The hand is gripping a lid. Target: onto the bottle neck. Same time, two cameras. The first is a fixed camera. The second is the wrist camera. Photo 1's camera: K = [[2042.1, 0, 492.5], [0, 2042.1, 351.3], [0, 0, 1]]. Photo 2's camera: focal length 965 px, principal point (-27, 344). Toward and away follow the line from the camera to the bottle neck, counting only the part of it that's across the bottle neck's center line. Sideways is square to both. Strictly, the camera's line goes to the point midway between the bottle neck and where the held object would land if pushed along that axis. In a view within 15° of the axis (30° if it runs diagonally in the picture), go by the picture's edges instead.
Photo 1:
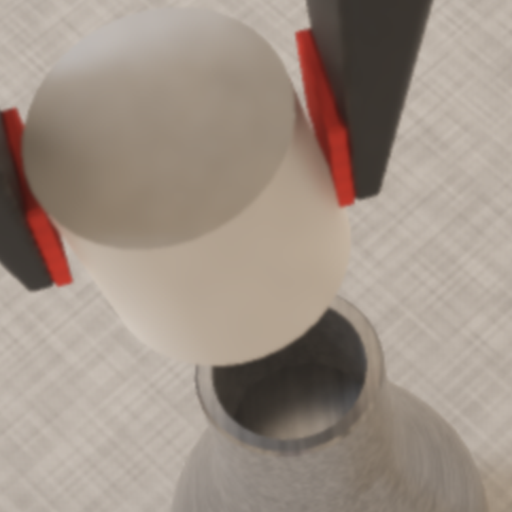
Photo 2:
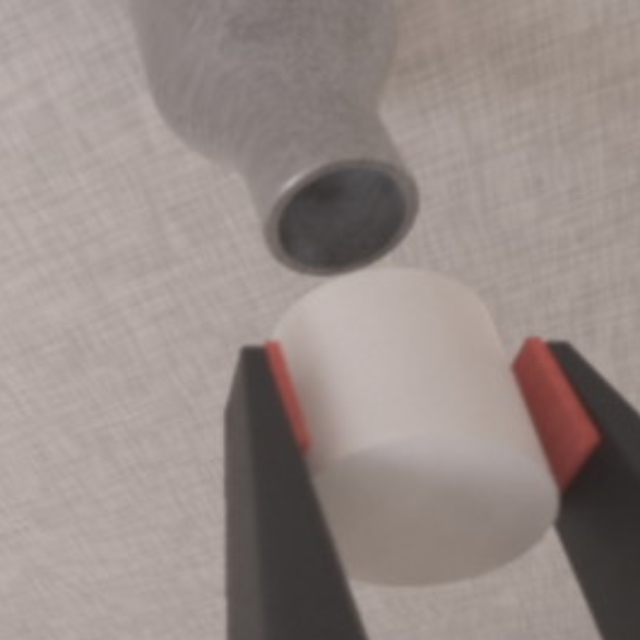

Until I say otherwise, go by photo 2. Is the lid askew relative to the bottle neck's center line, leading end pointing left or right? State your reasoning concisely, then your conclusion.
Leading end at (376, 347)
20 mm back along its center line: (409, 481)
If it were straight, that would be at (432, 483)
The difference has a component of 20.6 px left
At about 10.37 px/mm, that's 20.6 / 10.37 = 2.0 mm
Its tail end leans asin(2.0 / 20) = 6° that way, so its leading end points right
Answer: Right
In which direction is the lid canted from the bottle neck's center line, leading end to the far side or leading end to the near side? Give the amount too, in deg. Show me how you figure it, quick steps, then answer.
If it were straight, the lid would be seen about 49° from end-on
It's seen about 45° from end-on
Its tail end leans 49 - 45 = 4° to the near side, so its leading end points to the far side
Answer: Far side, 4 deg
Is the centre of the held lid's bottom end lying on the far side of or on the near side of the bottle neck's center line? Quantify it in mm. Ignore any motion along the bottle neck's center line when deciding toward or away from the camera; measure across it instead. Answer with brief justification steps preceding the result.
Photo 2: leading end at (376, 347), bottle neck at (341, 220)
Photo 1: leading end at (228, 252), bottle neck at (289, 367)
Let g be the gap along the axis, d the offset away from photo 2's camera, and s the offset to the right in photo 2
s ≈ -2.0 mm
In photo 2 it looks 15.5 mm out along the axis: 0.66 g + 0.75 d + 0.01 s = 15.5
In photo 1 it looks 12.5 mm out along the axis: 0.45 g - 0.75 d + 0.48 s = 12.5
Solving: g = 26.1 mm, d = -2.3 mm
Answer: Near side, 2.3 mm
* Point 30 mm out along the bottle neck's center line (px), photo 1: (255, 233)
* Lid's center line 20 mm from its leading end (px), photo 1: (172, 151)
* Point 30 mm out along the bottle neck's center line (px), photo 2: (409, 377)
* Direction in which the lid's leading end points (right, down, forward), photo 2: [0.13, -0.69, 0.72]
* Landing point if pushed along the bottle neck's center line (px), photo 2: (321, 214)
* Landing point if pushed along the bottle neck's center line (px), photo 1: (261, 367)
